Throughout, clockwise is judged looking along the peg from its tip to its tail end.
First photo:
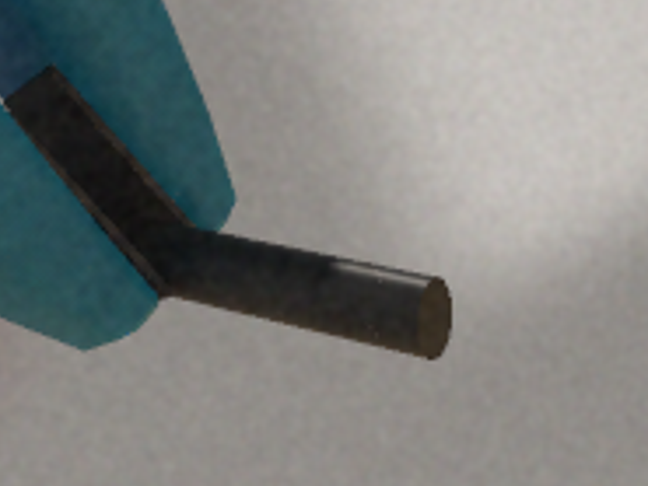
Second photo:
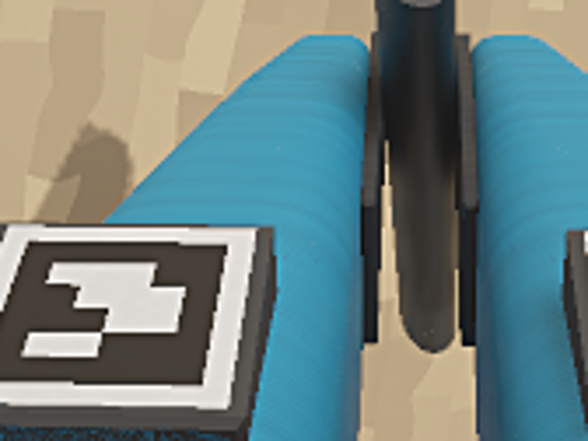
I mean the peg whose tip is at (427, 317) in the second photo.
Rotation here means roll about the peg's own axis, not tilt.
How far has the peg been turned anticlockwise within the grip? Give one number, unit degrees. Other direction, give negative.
-20
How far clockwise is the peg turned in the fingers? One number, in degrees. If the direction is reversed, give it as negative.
20
